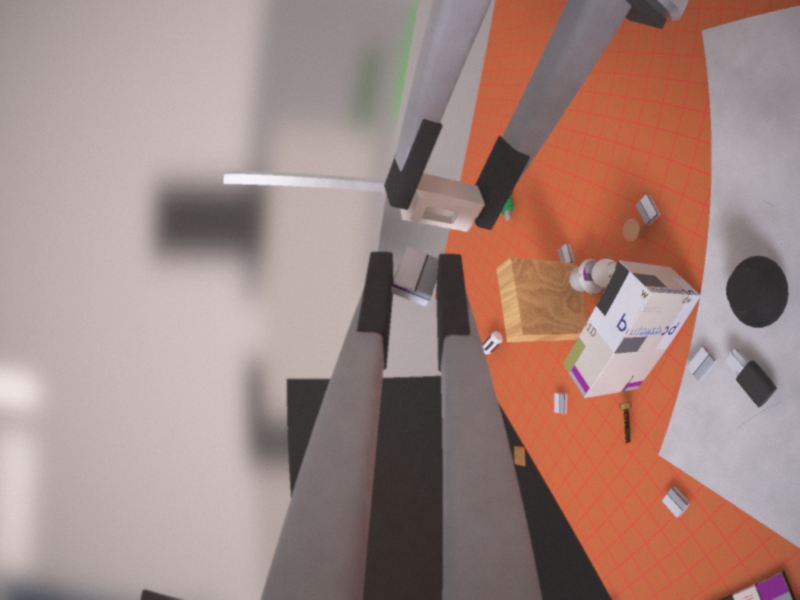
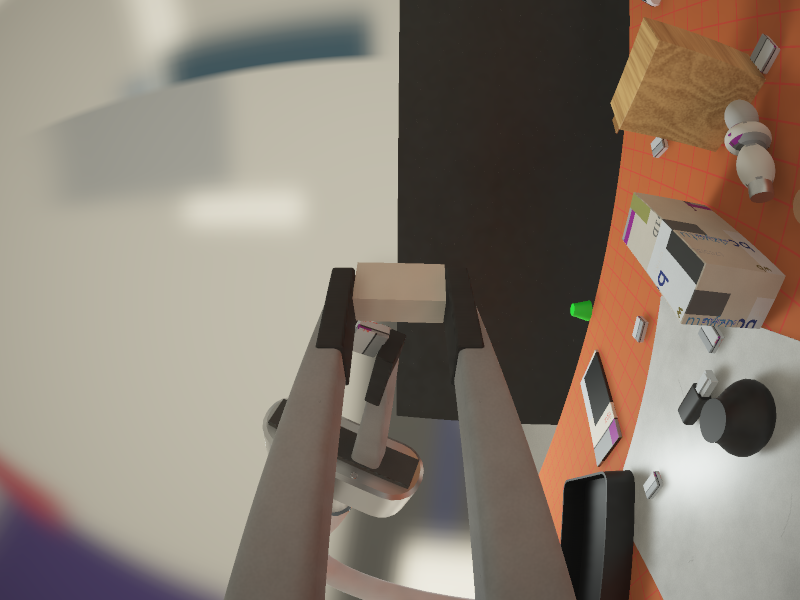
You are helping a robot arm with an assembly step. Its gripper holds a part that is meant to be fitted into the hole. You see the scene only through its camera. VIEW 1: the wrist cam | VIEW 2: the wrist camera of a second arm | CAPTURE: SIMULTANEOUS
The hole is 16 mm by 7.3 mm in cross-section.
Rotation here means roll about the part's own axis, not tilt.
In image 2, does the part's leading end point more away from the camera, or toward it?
Toward
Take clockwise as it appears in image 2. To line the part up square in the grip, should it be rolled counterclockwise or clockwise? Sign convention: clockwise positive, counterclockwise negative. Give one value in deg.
15.2
